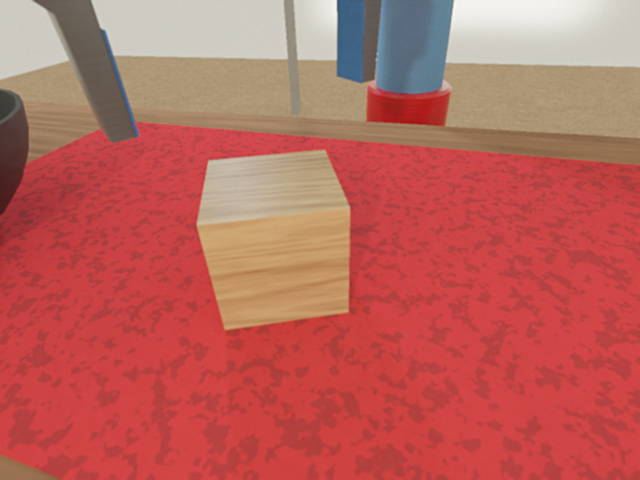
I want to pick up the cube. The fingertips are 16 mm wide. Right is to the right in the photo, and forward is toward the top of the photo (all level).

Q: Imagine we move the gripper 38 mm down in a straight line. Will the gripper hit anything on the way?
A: No.
